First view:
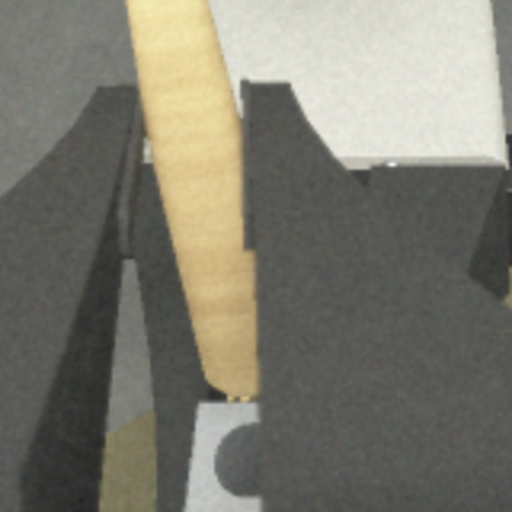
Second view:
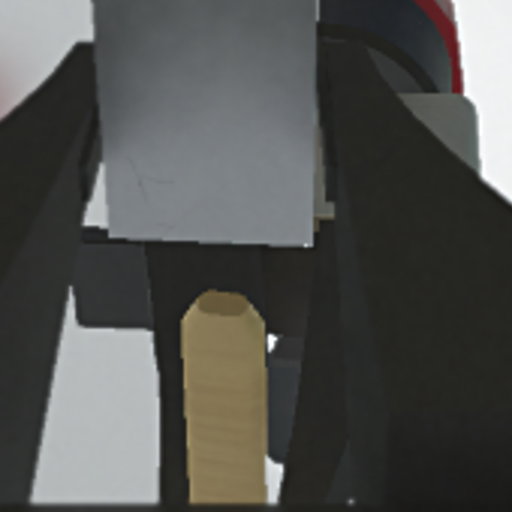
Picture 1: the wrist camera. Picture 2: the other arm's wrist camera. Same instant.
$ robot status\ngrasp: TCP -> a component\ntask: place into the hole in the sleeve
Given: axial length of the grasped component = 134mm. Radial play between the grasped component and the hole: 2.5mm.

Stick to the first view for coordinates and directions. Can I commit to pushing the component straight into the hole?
No. Twist the component 5 degrees clockwise, as seen from its rear end. Then guide it straight in.
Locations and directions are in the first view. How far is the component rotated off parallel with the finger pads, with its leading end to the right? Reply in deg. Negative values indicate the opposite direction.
6
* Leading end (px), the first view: (248, 383)
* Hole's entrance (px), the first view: (267, 459)
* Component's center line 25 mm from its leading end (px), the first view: (222, 263)
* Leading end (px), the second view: (222, 303)
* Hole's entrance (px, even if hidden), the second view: (218, 187)
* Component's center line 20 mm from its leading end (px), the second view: (226, 413)
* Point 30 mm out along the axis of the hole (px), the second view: (223, 366)
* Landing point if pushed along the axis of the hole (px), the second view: (219, 181)
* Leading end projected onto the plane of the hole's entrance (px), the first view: (266, 466)
